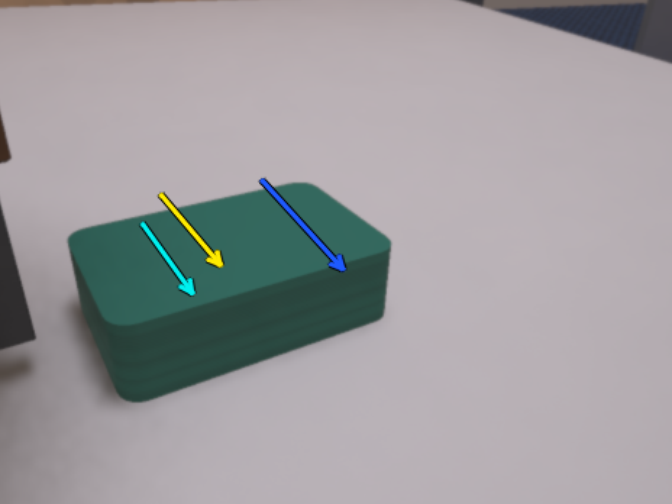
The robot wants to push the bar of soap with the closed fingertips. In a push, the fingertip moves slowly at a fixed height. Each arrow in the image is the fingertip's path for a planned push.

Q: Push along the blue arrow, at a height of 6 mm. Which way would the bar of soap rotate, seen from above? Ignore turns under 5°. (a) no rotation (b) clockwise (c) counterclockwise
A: b
